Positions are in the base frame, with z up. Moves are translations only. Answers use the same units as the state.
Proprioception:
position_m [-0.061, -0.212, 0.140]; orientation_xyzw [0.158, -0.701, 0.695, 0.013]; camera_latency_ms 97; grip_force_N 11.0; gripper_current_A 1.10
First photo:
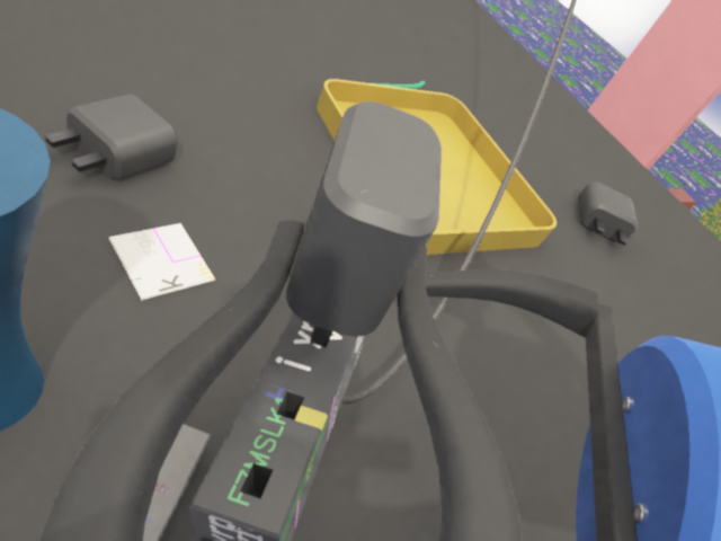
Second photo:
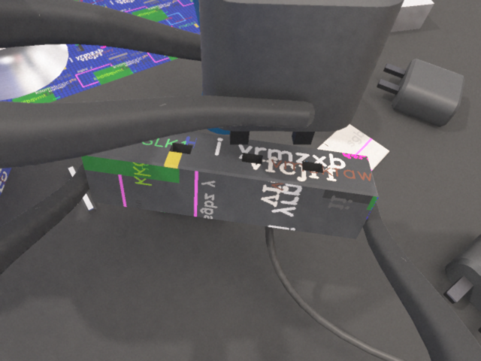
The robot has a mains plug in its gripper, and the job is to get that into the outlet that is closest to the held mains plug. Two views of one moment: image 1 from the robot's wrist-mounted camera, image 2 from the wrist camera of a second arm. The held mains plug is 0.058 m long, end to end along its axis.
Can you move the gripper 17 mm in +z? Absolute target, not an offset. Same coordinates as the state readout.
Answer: [-0.061, -0.212, 0.157]
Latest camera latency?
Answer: 97 ms
